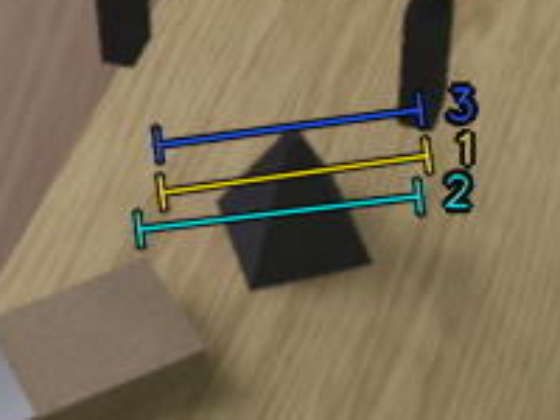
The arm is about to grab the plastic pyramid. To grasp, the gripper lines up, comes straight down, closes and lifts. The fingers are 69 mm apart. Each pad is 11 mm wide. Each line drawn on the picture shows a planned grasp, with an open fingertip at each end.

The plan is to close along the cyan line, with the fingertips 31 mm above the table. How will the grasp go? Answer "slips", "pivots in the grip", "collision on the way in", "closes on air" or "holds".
closes on air
